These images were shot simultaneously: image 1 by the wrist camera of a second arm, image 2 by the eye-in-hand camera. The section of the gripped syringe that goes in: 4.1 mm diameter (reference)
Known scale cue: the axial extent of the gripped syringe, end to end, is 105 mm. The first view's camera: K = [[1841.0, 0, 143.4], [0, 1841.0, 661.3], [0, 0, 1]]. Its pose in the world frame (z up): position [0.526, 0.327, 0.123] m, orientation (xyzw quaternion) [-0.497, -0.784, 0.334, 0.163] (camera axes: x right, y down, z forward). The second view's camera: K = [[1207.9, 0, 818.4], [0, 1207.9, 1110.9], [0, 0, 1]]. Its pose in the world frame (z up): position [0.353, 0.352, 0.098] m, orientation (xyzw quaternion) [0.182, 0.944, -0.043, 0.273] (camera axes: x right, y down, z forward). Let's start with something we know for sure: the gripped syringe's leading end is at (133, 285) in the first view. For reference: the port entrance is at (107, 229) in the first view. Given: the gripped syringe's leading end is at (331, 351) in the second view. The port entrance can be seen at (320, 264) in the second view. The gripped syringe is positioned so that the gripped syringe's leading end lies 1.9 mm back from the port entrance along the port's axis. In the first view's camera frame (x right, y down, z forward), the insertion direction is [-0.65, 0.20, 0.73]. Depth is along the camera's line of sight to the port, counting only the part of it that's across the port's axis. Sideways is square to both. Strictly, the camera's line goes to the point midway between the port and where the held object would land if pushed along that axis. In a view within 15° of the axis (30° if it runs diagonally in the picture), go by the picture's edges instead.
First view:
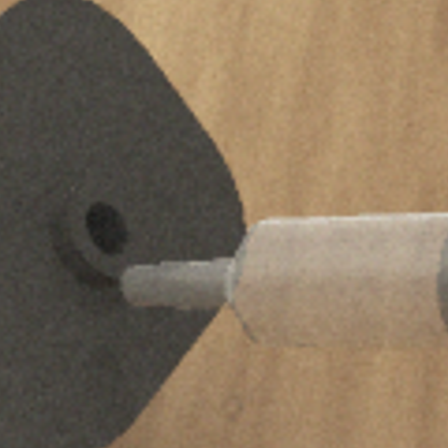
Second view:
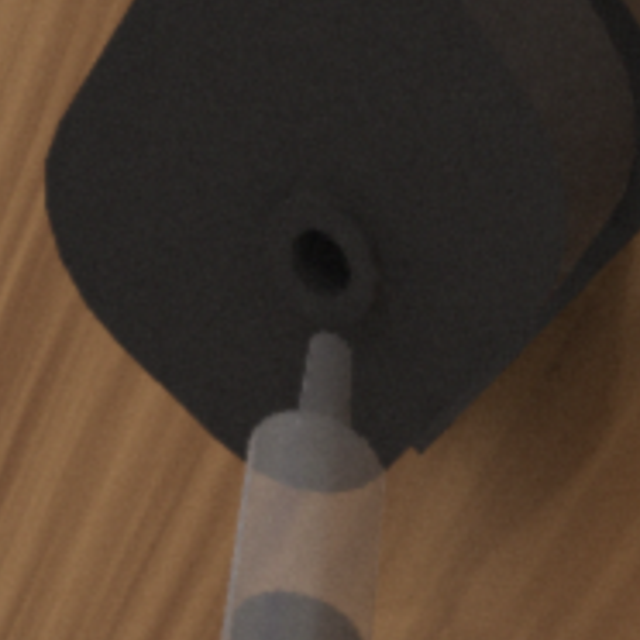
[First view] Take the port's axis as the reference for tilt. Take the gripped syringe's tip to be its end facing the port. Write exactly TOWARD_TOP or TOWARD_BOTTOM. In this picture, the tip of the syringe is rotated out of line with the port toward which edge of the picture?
TOWARD_TOP
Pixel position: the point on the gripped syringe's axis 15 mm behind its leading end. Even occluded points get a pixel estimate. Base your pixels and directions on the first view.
(280, 283)
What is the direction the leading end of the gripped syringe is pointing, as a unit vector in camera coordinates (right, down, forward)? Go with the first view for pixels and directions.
[-0.78, -0.11, 0.61]
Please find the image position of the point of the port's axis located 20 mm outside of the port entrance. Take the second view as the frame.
(223, 342)
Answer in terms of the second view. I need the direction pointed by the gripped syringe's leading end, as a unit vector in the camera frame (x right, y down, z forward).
[-0.08, -0.92, 0.39]
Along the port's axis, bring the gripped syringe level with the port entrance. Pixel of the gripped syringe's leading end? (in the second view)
(338, 344)
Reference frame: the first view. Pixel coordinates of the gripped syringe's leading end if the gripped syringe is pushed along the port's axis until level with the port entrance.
(119, 293)
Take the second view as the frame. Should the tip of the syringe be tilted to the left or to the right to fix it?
The tip should be tilted to the right.
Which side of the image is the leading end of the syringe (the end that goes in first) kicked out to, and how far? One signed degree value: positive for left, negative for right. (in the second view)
9°
